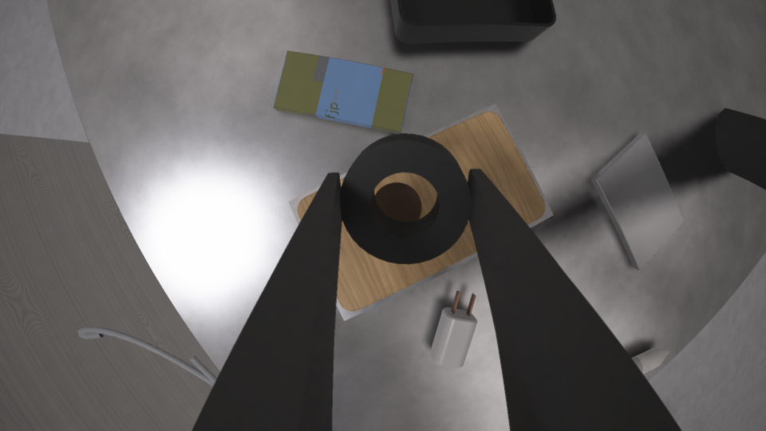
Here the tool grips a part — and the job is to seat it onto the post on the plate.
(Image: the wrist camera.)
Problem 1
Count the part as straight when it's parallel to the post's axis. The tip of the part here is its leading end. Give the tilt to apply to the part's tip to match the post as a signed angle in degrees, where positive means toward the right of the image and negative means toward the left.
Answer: -3°
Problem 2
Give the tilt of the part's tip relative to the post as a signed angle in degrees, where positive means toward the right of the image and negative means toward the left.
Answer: +3°
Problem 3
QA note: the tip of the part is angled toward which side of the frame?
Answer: Right
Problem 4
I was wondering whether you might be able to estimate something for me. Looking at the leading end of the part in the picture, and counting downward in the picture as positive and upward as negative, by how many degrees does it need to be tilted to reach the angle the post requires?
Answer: +27°
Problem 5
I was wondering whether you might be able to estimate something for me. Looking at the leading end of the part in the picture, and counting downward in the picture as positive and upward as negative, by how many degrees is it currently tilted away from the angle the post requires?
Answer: -27°
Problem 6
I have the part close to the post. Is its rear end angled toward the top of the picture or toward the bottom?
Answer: Bottom
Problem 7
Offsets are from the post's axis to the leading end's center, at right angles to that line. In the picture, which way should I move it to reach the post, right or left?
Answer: left
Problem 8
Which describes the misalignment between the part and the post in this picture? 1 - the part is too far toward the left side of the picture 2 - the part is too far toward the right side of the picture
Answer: 2
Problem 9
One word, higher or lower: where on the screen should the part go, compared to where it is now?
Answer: lower
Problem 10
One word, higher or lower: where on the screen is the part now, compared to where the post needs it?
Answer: higher
